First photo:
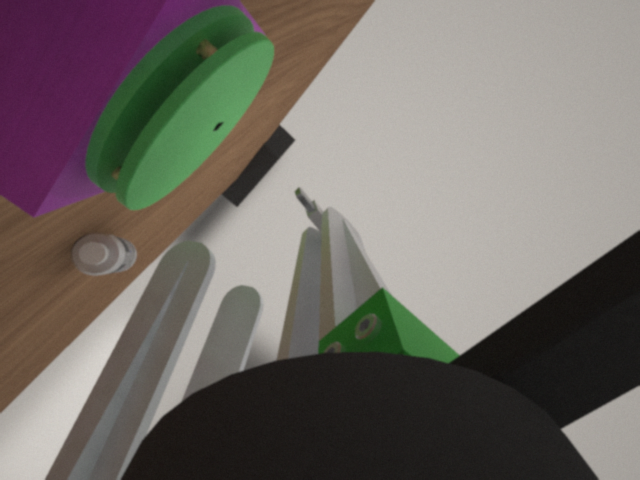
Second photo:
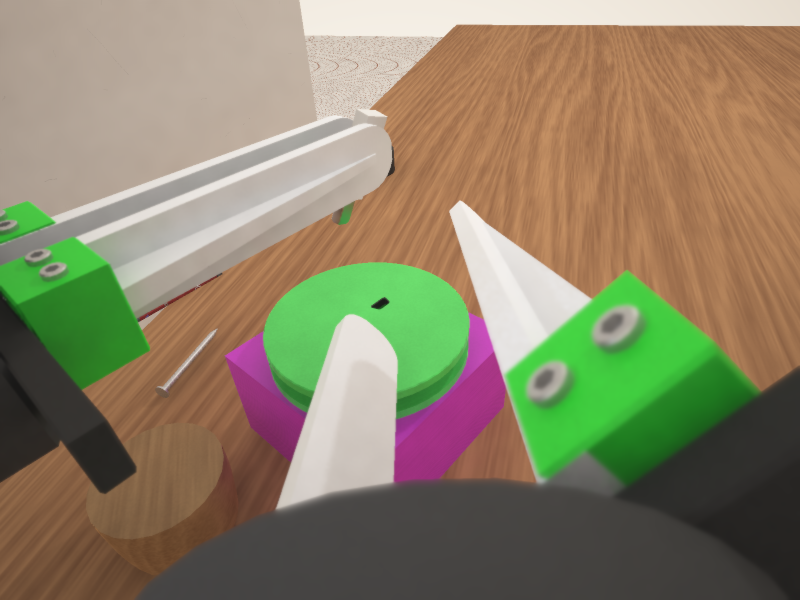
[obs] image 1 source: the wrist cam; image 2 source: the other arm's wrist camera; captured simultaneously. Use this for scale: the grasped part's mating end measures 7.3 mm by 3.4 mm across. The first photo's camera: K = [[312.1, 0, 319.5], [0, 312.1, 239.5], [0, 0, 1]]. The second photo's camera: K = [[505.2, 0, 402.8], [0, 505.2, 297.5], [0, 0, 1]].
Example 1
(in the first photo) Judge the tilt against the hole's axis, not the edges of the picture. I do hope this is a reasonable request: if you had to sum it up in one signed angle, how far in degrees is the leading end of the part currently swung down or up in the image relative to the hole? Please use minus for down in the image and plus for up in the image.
+8°

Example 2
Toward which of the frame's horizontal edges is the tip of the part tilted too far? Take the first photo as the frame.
Toward the top edge

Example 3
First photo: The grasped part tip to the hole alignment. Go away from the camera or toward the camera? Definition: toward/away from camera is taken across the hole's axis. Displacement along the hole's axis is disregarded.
away

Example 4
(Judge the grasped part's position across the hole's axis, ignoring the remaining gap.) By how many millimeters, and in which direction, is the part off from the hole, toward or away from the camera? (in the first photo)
12.6 mm toward the camera

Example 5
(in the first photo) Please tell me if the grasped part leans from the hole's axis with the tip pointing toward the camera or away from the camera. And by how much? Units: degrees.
toward, 20 deg

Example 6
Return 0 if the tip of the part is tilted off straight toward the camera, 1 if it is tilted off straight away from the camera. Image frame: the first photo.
0
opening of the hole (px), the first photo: x=217, y=126
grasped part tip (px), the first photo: x=297, y=191
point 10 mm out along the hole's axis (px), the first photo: x=236, y=143
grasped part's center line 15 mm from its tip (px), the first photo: x=316, y=214
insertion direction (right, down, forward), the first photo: [-0.73, -0.64, -0.25]
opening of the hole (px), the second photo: x=381, y=303
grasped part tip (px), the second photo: x=340, y=222
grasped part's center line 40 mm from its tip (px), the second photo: x=371, y=114
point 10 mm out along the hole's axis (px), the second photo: x=379, y=284
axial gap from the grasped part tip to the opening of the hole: 42.9 mm
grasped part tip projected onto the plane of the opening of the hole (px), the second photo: x=353, y=313
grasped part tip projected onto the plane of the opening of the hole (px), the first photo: x=216, y=118

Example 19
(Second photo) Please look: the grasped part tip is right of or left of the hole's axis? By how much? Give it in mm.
left, 12.2 mm

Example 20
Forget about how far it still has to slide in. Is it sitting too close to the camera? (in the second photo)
Yes

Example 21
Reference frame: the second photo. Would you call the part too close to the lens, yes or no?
Yes
